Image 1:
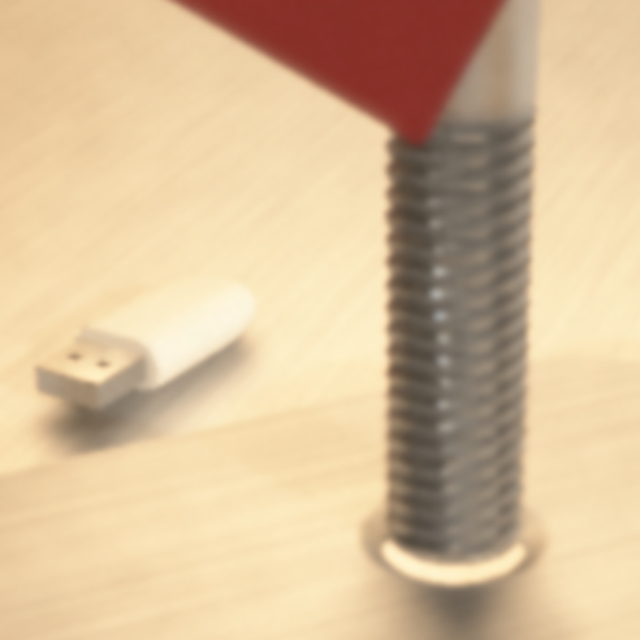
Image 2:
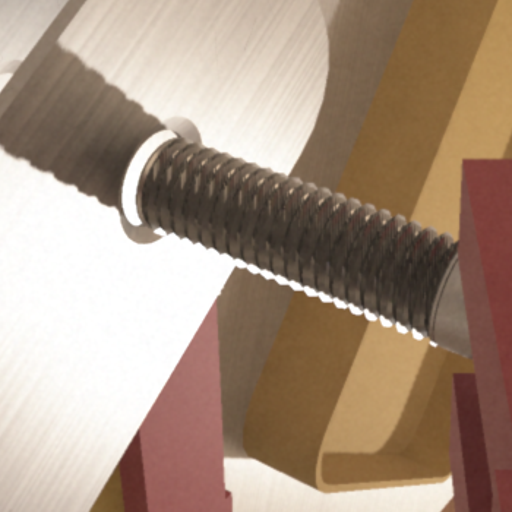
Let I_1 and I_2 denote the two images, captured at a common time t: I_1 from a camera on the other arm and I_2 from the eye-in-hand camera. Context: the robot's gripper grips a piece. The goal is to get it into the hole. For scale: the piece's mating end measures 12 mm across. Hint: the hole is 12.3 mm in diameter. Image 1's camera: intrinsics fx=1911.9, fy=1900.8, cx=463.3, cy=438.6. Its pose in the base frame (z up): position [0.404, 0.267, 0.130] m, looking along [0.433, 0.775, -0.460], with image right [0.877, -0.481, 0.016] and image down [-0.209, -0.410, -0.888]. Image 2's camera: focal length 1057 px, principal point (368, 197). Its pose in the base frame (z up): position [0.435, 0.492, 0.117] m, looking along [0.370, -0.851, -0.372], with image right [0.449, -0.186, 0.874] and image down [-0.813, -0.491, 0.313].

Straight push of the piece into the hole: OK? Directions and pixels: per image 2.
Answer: Yes. It's lined up and straight, so slide it straight in.
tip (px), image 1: (454, 533)
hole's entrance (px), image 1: (454, 534)
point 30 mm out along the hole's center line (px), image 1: (459, 203)
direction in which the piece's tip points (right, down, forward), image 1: [-0.02, 0.89, 0.46]
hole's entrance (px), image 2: (162, 181)
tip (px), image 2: (164, 182)
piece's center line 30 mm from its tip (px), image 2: (384, 266)
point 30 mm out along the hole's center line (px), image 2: (382, 265)
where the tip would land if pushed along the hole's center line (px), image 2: (162, 181)
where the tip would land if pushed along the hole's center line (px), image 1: (454, 535)
